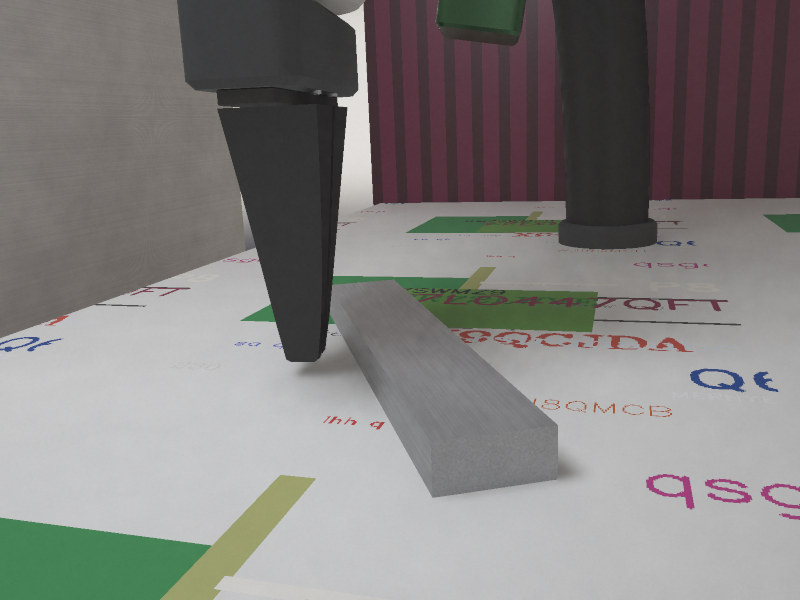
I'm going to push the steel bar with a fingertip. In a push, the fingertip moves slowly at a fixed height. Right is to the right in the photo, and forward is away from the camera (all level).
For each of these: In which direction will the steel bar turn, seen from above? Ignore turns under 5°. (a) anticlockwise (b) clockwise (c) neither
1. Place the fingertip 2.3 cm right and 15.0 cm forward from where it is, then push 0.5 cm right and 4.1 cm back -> c
